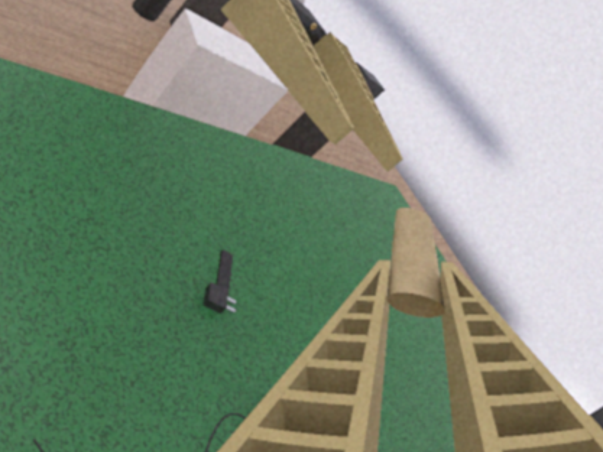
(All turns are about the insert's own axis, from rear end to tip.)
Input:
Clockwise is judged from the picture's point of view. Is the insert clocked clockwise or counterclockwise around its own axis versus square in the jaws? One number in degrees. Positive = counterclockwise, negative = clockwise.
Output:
-15

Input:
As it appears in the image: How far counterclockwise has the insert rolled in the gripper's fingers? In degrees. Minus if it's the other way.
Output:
-15
